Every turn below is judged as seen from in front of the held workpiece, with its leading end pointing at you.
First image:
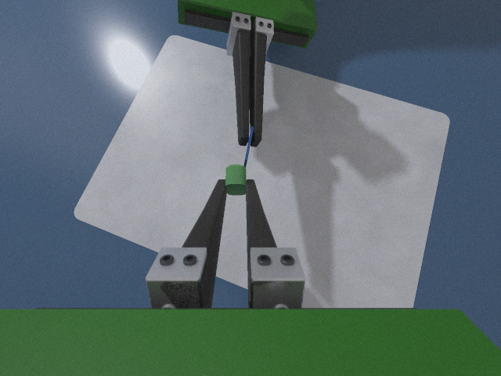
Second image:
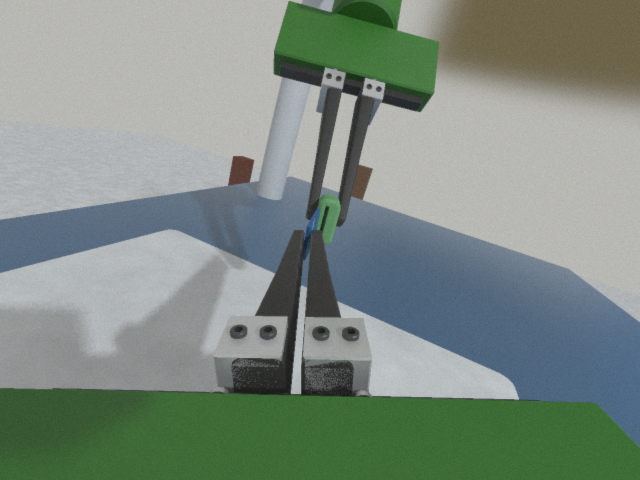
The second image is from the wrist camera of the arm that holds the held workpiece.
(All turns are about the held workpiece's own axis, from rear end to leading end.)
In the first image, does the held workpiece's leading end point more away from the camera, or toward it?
toward
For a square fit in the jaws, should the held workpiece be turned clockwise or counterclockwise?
clockwise
